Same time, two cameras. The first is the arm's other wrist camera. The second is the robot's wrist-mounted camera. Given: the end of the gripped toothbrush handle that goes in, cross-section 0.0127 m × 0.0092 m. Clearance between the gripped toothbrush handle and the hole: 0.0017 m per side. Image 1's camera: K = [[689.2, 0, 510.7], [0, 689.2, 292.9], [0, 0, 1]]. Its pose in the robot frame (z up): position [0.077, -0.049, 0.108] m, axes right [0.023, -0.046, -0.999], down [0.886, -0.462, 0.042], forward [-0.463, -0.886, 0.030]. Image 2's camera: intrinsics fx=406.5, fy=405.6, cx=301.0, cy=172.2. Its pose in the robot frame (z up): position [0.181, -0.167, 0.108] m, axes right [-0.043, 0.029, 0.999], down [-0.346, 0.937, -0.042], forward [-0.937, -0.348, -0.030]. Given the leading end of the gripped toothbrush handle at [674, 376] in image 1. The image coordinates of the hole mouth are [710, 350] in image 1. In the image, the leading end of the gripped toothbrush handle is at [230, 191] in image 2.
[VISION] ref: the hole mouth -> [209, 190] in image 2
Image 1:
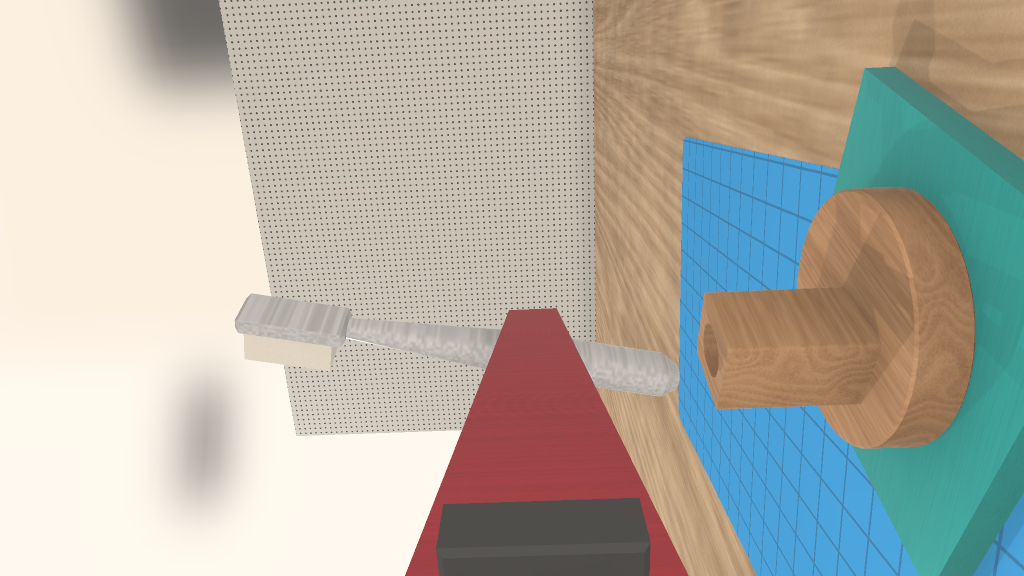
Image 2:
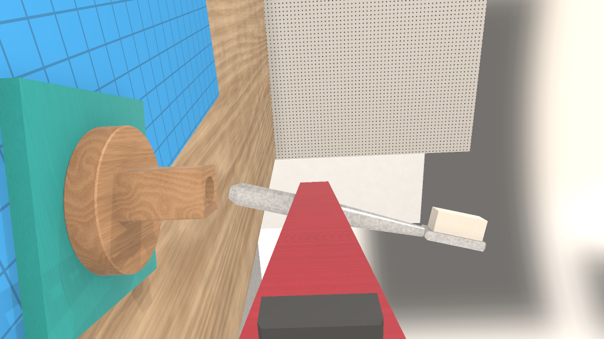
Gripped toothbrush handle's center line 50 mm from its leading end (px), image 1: [487, 348]
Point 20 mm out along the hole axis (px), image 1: [637, 352]
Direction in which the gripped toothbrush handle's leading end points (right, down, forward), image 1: [0.98, 0.16, 0.12]
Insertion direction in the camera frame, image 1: [1.00, -0.04, -0.03]
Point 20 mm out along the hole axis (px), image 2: [253, 188]
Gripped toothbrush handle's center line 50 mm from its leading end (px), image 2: [343, 215]
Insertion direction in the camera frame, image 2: [-1.00, 0.04, 0.03]
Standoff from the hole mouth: 12 mm
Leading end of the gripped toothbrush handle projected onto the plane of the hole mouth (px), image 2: [204, 193]
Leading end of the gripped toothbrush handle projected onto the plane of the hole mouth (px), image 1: [719, 374]
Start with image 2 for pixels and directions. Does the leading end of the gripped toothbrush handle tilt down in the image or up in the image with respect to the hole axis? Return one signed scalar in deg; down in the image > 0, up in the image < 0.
-14
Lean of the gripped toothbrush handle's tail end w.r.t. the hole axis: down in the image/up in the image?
Down
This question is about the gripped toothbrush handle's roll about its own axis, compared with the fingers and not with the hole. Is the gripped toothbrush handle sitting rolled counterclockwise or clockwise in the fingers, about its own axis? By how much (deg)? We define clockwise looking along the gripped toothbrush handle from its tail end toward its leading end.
Clockwise, 14°
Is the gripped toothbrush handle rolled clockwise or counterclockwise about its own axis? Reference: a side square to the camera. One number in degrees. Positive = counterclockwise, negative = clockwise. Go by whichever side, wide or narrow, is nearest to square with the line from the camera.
12
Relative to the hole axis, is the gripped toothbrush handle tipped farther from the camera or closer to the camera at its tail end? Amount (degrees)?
Farther, 2°
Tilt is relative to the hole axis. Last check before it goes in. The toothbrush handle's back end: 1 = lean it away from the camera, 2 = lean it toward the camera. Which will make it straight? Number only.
2
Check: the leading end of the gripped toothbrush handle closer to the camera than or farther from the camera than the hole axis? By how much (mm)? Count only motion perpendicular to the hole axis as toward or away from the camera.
Closer, 10 mm
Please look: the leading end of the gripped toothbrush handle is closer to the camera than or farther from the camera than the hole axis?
Closer
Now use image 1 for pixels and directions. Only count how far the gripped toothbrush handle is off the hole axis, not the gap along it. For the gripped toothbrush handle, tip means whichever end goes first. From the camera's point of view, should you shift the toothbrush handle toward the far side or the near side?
The far side
